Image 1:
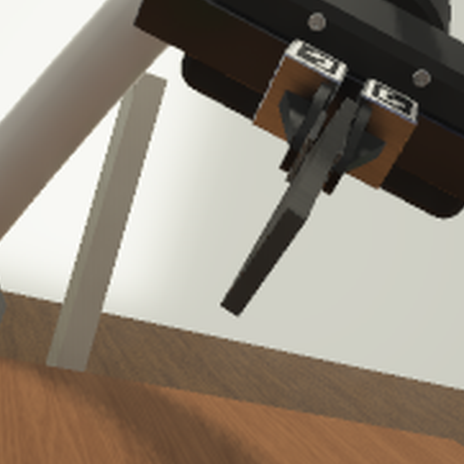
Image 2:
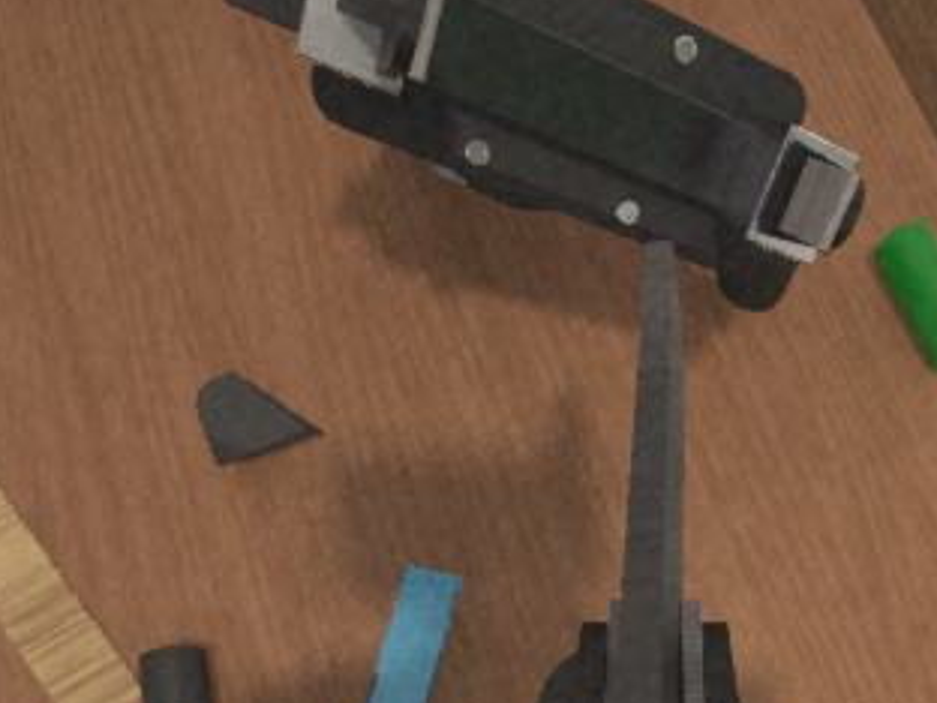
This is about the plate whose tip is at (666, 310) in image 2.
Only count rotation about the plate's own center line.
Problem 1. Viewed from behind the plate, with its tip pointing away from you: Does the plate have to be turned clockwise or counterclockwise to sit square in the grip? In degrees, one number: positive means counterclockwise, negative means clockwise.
-6

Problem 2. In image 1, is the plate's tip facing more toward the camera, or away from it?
Toward

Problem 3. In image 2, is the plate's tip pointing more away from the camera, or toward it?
Away

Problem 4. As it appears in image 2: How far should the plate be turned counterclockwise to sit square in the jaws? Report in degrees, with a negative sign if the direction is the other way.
-6

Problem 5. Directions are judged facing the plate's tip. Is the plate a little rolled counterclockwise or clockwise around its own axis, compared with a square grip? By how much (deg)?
6° clockwise
